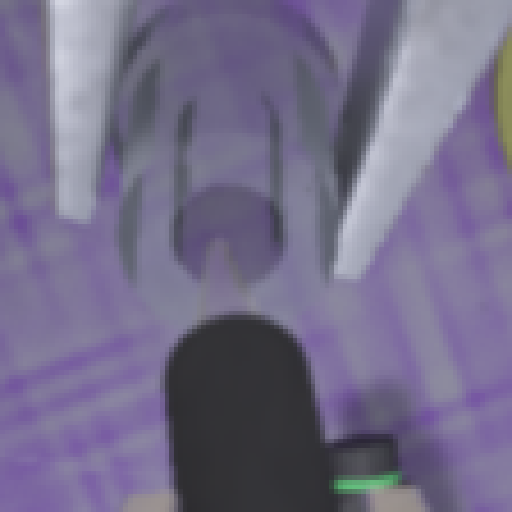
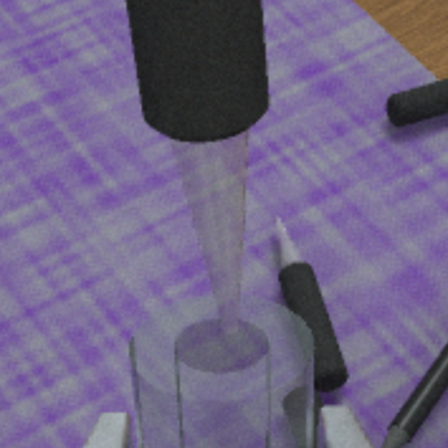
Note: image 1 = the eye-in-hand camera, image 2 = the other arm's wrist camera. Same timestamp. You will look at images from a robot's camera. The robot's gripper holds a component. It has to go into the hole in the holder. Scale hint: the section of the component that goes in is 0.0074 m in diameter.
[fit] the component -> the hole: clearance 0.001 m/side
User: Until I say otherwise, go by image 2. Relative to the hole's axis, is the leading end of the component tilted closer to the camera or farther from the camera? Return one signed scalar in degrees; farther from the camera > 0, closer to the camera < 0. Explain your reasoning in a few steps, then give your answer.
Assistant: If it were straight, the component would be seen about 56° from end-on
It's seen about 55° from end-on
Its tail end leans 56 - 55 = 1° closer to the camera, so its leading end points farther from the camera
=> 1
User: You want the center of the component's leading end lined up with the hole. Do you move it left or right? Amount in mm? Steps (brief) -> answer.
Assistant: Leading end at [231, 329], hole at [221, 344]
Gap along the axis ≈ 1.6 mm
Pushed straight in, it lands at [231, 343]
Its miss has a component of 9.9 px right
Scale that way ≈ 9.99 px/mm
Offset = 9.9 / 9.99 = 1.0 mm
=> 1.0 mm left
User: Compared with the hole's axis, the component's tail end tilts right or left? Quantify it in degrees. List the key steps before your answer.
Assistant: Leading end at [231, 329]
30 mm back along its center line: [197, 32]
If it were straight, that would be at [221, 28]
The difference has a component of 24.0 px left
At about 12.07 px/mm, that's 24.0 / 12.07 = 2.0 mm
Its tail end leans asin(2.0 / 30) = 4° that way, so its leading end points right
=> 4° left
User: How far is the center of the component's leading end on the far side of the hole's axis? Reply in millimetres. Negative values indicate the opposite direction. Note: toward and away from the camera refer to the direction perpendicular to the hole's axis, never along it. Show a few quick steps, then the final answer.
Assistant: Image 2: leading end at [231, 329], hole at [221, 344]
Image 1: leading end at [216, 245], hole at [228, 237]
Let g be the gap along the axis, d the offset away from image 2's camera, and s the offset to the right in image 2
s ≈ 1.0 mm
In image 2 it looks 1.4 mm out along the axis: 0.82 g + 0.57 d = 1.4
In image 1 it looks 0.6 mm out along the axis: 0.41 g + 0.89 d - 0.2 s = 0.6
Solving: g = 1.6 mm, d = 0.2 mm
=> 0.2
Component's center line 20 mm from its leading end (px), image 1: [233, 358]
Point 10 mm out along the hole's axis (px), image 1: [228, 291]
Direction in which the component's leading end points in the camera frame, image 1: [-0.07, -0.58, 0.81]
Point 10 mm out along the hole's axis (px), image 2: [218, 257]
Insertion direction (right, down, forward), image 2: [0.02, 0.74, 0.67]
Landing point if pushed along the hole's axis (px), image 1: [216, 237]
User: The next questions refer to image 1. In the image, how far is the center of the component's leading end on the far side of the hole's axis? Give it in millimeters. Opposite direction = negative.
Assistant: 0.0
